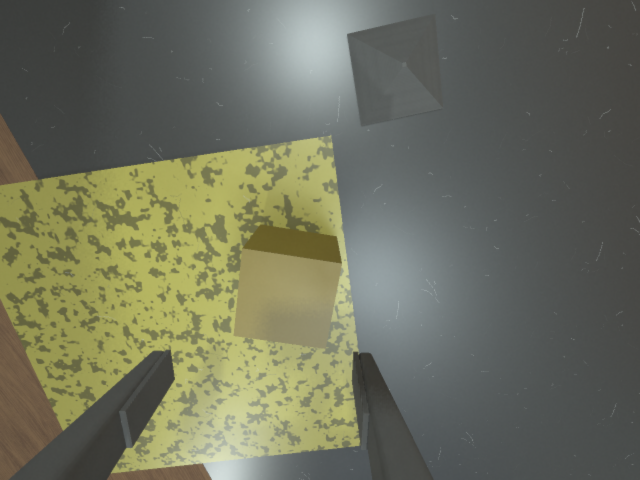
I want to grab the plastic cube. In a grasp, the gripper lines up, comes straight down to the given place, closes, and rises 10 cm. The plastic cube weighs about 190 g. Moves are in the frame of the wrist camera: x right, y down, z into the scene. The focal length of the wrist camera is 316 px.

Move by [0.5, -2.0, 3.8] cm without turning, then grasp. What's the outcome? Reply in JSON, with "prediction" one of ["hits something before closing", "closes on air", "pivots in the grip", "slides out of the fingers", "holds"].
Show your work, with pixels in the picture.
Open fingertips: [210, 306] and [353, 308]
Their height above the table: 6.4 cm
Way in: clear.
Between the pads: nothing. They close 0.4 cm short of it.
Answer: {"prediction": "closes on air"}

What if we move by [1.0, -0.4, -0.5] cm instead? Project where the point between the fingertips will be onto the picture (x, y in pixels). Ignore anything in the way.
[281, 361]

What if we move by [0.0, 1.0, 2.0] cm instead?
[269, 369]

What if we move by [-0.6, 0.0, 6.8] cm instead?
[272, 326]

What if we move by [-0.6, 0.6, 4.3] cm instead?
[266, 347]

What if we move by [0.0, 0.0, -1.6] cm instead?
[256, 379]

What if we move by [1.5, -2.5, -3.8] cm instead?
[284, 338]

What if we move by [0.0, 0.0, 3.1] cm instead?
[272, 343]
